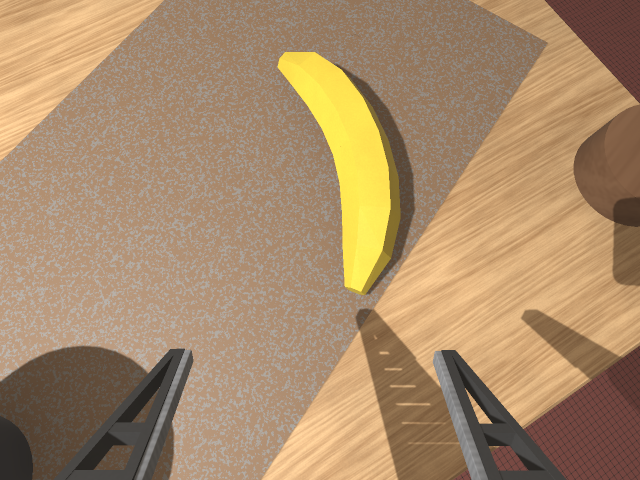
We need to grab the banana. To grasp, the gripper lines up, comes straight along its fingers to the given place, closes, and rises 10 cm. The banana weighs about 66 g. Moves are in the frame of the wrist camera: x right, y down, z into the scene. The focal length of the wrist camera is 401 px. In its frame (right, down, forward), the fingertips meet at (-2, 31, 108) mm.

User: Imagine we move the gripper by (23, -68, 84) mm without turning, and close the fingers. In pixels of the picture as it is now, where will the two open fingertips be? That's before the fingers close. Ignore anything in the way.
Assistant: (296, 163) and (431, 164)

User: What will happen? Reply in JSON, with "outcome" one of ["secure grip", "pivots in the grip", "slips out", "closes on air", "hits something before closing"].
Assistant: {"outcome": "closes on air"}

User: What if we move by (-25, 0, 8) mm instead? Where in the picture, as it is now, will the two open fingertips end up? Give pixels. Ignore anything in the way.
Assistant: (117, 346) and (341, 347)

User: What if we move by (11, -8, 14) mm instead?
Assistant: (242, 315) and (455, 316)

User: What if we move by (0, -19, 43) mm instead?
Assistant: (229, 271) and (401, 272)

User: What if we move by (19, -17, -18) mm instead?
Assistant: (252, 302) and (539, 304)

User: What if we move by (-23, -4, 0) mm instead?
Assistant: (107, 338) and (348, 339)

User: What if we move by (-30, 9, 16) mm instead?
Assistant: (112, 368) and (321, 368)
